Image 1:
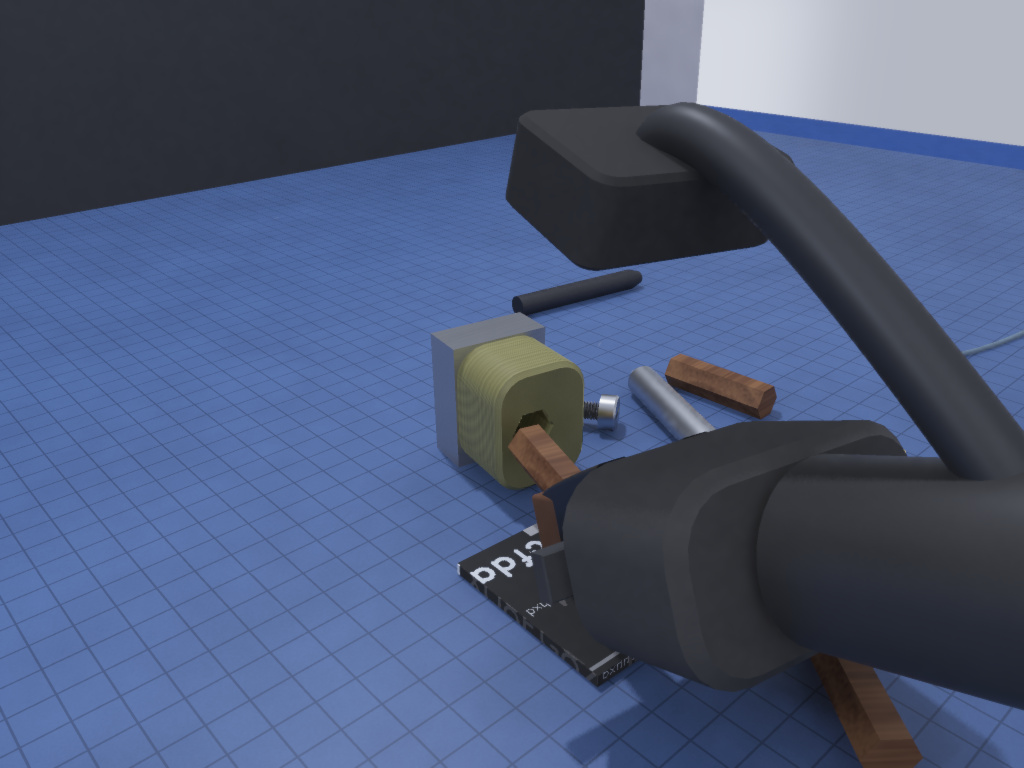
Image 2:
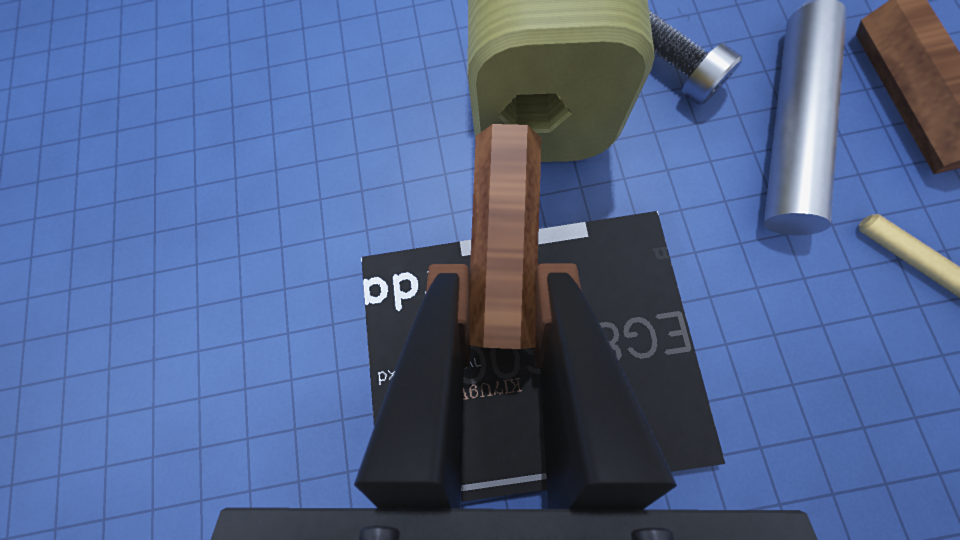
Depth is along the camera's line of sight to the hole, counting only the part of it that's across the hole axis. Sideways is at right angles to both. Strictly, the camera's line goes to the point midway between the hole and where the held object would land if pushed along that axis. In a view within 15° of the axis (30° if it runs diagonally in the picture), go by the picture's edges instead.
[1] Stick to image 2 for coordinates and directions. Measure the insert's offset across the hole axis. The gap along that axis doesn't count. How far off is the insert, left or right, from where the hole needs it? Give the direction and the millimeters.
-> 6 mm left

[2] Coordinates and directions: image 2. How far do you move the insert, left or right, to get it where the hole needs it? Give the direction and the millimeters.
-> 6 mm right

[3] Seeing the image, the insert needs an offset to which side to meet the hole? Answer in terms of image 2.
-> The right

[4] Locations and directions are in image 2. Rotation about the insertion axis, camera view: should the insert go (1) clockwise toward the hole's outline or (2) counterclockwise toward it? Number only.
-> 2

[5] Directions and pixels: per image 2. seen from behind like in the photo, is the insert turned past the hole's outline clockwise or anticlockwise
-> clockwise

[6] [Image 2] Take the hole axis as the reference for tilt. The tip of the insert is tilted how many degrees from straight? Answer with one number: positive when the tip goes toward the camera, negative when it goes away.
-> +8.5°

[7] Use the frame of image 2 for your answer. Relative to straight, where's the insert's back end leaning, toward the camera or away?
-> It's leaning away from the camera.

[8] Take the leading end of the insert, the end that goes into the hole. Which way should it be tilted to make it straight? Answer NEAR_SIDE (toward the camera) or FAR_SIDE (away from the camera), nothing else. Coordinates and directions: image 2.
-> FAR_SIDE

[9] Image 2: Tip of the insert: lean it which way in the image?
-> Left

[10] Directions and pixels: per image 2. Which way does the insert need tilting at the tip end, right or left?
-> Left
